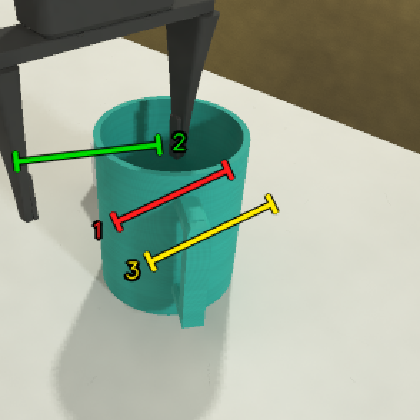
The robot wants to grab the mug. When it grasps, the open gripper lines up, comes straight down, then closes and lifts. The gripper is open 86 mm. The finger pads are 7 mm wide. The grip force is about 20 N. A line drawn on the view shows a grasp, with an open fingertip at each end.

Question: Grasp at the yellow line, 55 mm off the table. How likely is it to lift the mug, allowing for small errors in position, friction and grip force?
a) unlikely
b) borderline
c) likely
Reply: c
